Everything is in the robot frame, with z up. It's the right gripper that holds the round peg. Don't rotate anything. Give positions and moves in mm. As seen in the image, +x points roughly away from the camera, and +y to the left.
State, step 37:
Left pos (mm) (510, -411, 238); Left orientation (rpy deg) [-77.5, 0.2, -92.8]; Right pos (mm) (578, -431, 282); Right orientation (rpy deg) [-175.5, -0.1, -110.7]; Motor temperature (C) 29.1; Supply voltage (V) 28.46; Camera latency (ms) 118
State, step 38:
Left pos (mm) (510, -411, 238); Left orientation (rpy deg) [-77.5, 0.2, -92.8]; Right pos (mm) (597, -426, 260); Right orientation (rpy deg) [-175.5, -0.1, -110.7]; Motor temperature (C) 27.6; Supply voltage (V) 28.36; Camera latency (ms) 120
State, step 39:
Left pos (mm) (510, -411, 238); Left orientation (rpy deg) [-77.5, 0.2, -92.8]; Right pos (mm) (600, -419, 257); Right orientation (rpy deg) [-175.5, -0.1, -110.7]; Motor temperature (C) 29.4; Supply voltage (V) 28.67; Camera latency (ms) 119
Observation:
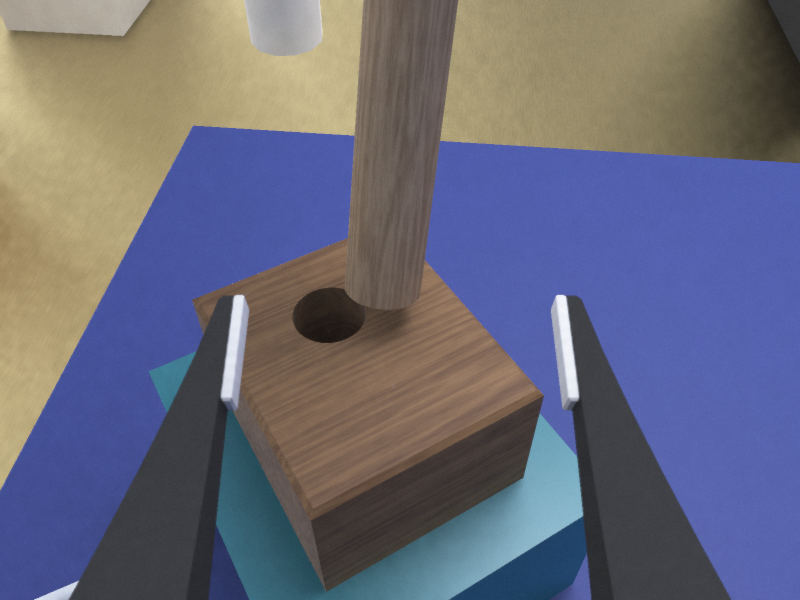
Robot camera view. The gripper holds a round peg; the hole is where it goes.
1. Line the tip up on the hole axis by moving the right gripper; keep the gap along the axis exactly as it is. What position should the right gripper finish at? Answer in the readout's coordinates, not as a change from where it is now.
(601, -402, 257)
